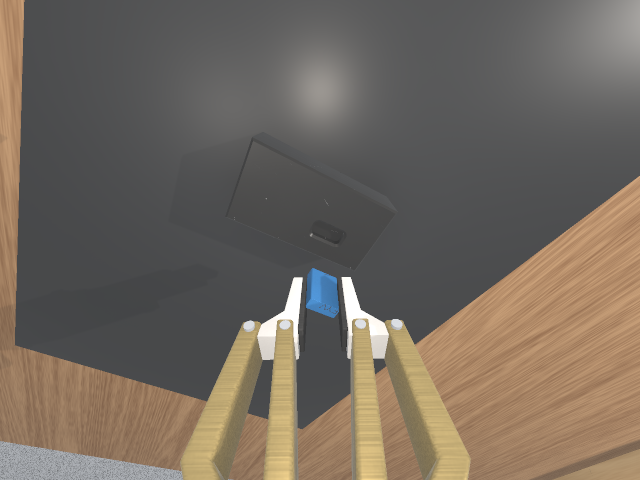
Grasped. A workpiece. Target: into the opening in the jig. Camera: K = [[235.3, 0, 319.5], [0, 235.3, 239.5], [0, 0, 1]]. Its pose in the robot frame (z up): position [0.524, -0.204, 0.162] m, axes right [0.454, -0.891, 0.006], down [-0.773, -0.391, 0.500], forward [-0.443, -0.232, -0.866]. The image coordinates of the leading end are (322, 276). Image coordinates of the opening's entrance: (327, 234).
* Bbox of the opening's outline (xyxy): [309, 220, 345, 246]
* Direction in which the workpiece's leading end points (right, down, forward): [0.00, -0.50, 0.87]
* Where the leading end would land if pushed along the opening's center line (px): (321, 257)
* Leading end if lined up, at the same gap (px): (329, 251)

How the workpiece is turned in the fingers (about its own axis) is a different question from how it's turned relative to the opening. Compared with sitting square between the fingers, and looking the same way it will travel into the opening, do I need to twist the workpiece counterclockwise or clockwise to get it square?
counterclockwise

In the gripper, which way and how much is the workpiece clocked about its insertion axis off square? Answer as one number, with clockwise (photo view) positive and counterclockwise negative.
29°

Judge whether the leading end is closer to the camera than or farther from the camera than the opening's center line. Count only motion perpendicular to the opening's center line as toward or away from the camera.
Farther

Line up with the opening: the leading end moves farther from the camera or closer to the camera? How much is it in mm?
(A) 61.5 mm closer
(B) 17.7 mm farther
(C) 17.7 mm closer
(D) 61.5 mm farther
C

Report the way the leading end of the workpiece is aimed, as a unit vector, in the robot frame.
[0.00, 0.00, -1.00]

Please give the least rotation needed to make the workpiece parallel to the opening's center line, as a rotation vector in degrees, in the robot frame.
[0, 0, 0]

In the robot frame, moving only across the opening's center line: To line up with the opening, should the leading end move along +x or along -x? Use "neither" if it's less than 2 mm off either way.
+x

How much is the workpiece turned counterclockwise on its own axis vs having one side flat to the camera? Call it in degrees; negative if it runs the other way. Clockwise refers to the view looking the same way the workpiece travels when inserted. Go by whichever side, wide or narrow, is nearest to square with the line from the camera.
-29

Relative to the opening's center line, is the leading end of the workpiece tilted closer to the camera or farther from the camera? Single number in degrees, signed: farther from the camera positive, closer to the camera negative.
0
